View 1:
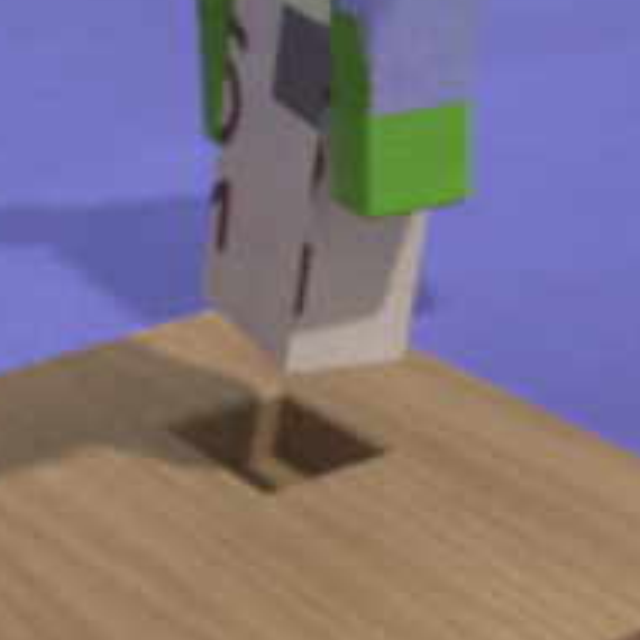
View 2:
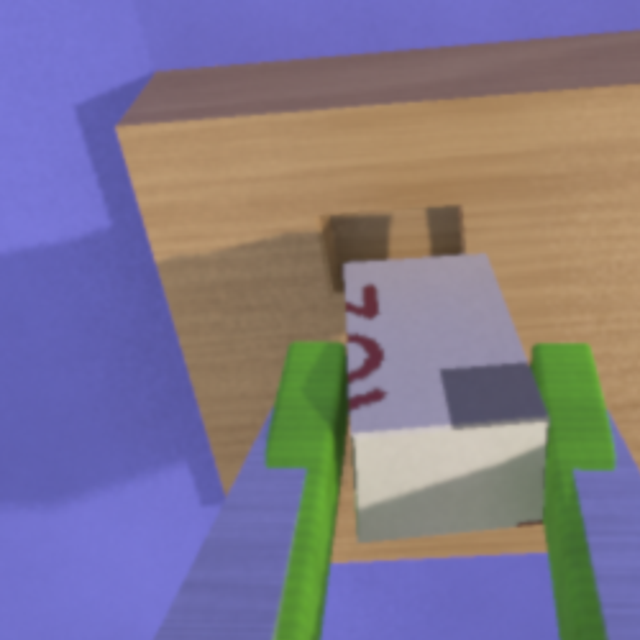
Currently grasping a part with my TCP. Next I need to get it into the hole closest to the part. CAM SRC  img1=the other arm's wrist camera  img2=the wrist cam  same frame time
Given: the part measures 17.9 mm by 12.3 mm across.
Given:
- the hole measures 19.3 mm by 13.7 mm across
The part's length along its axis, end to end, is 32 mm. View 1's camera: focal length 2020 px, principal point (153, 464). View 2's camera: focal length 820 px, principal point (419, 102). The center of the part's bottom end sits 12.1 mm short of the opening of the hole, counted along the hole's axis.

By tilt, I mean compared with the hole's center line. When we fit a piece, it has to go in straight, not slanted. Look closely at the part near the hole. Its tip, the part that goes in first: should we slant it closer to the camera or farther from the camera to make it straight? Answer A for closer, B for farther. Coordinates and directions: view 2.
A
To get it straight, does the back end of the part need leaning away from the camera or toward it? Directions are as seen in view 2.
Away from the camera
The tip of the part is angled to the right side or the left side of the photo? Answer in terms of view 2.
It is angled to the left side.
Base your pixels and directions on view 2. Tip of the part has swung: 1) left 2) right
1
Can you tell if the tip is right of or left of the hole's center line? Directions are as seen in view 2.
right
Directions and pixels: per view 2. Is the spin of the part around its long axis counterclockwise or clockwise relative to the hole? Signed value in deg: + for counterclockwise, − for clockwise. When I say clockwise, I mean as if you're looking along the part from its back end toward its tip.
-5
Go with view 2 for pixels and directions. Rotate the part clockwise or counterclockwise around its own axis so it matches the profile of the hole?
counterclockwise
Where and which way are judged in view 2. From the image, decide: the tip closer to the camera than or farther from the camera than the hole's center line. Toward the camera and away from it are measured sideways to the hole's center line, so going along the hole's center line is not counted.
closer
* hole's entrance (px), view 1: (274, 437)
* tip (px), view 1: (298, 329)
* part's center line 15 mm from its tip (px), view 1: (319, 180)
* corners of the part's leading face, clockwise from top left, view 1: (200, 297), (311, 286), (402, 363), (285, 376)
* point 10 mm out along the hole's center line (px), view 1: (267, 343)
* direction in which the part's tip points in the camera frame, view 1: [-0.09, 0.88, 0.47]
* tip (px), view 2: (416, 300)
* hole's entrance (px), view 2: (393, 253)
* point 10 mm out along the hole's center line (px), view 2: (390, 300)
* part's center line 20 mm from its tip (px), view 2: (436, 401)
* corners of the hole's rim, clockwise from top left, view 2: (319, 218), (457, 208), (465, 287), (333, 296)
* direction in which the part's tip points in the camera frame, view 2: [-0.11, -0.30, 0.95]
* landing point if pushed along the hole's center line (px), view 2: (418, 243)
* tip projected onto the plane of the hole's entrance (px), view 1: (306, 445)
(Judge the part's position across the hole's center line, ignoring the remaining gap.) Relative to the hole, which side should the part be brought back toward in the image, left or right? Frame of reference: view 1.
Left
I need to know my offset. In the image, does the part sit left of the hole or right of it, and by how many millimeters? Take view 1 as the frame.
Right of it, 3.1 mm
